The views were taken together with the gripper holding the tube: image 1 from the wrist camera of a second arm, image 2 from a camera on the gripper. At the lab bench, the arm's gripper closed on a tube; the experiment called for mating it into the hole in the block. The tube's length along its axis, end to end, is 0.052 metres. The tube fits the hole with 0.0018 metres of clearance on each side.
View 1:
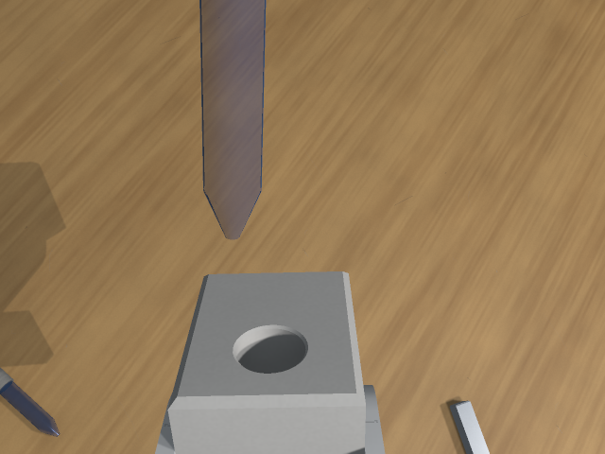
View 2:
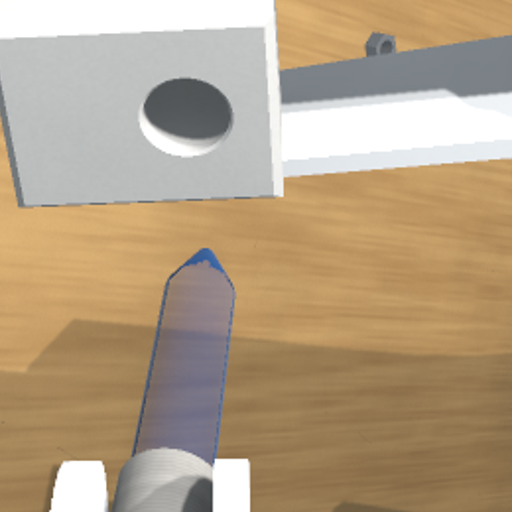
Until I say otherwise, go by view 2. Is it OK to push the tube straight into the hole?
No. Tilt the tube's back end 4 deg right and 4 deg to the far side, pivoting on its tip. Shift the tube 3.7 mm left and 3.9 mm to the near side. Then guide it straight in.
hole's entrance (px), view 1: (270, 347)
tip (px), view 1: (232, 236)
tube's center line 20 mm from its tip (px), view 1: (232, 101)
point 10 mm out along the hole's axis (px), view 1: (267, 299)
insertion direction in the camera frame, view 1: [0.02, 0.89, 0.46]
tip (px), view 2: (205, 255)
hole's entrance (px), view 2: (186, 117)
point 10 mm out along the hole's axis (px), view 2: (182, 161)
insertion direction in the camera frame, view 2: [0.01, -0.54, 0.84]
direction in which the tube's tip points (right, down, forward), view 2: [0.07, -0.47, 0.88]
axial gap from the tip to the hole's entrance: 23.3 mm
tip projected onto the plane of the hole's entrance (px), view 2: (211, 143)
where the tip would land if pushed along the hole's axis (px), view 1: (243, 360)
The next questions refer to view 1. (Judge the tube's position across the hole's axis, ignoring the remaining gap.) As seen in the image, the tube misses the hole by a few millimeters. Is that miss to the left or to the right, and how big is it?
To the left, 4.7 mm
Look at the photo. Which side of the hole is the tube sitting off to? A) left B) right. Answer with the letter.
A
